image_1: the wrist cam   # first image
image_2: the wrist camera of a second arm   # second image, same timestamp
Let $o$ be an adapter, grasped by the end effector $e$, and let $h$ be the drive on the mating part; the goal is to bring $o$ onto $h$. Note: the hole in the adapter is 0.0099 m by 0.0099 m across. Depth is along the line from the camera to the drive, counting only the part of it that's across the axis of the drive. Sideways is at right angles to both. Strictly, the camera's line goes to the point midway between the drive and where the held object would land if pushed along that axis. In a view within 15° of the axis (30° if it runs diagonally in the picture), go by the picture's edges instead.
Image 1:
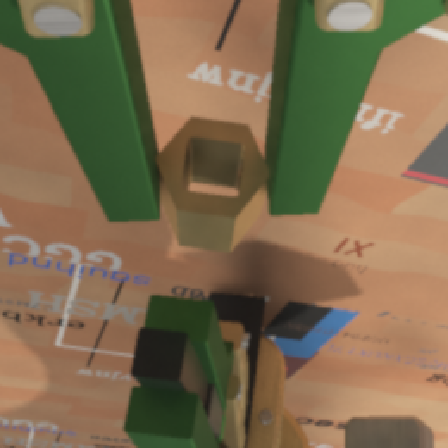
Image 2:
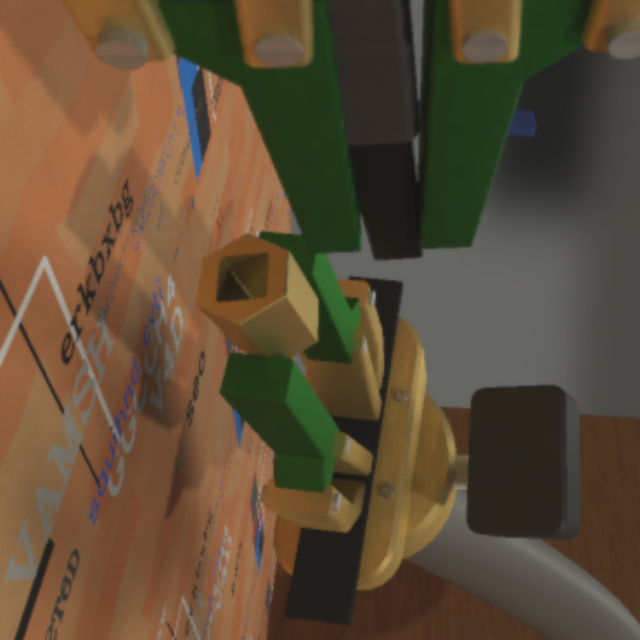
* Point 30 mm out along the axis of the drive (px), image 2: (406, 288)
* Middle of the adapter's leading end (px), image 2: (242, 277)
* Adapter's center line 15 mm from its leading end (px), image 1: (212, 182)
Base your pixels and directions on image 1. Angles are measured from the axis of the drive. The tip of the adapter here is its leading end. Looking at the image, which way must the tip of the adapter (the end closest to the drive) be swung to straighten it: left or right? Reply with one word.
right
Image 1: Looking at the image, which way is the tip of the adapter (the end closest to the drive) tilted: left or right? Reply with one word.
left
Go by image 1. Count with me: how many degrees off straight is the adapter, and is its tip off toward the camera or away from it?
8 degrees, away from the camera.
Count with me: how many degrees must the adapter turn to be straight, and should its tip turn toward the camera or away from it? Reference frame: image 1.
8 degrees, toward the camera.
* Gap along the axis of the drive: 2 mm
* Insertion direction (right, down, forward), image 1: [0.01, 0.37, 0.93]
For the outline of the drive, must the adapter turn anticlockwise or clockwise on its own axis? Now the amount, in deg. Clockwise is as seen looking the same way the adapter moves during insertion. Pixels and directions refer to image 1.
0 degrees
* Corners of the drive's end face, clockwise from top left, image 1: (138, 326), (188, 332), (180, 381), (129, 376)
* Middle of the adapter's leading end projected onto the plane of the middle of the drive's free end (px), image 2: (240, 273)
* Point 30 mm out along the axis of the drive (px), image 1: (128, 307)
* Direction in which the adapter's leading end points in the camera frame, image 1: [-0.10, 0.27, 0.96]
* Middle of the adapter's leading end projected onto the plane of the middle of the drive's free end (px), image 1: (211, 212)
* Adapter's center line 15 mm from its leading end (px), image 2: (267, 309)
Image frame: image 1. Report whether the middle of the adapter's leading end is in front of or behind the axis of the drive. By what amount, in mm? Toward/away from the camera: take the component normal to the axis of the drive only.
Behind, 24 mm
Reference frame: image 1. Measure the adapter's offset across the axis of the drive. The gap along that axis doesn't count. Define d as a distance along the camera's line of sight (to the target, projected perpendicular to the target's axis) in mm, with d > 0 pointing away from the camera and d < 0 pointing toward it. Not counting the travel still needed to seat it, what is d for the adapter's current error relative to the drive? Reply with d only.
24
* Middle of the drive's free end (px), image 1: (159, 353)
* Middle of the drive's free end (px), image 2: (397, 236)
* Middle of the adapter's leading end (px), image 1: (210, 208)
